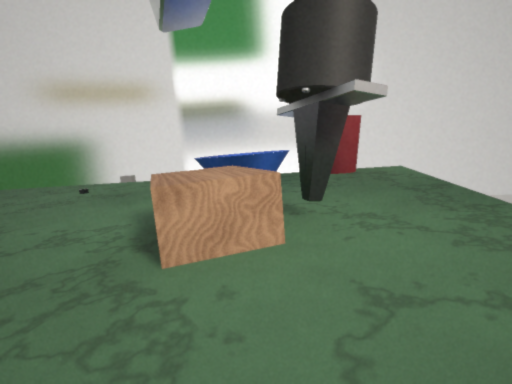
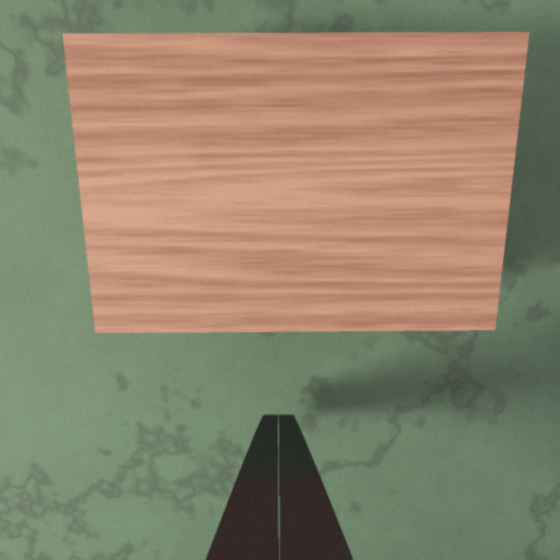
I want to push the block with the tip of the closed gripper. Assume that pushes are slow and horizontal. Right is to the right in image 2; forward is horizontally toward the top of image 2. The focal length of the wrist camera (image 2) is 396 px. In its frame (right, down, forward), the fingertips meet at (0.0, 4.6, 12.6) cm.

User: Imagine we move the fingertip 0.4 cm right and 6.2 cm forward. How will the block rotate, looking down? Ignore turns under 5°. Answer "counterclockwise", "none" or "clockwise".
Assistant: none

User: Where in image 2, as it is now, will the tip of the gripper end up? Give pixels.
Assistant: (291, 230)
